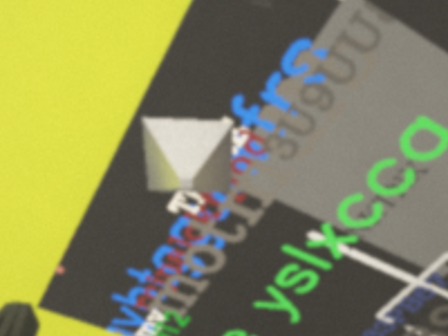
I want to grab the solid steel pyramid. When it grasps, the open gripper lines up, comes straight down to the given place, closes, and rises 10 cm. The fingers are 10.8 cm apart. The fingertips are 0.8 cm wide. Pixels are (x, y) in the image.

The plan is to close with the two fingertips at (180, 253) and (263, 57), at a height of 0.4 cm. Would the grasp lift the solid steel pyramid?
No
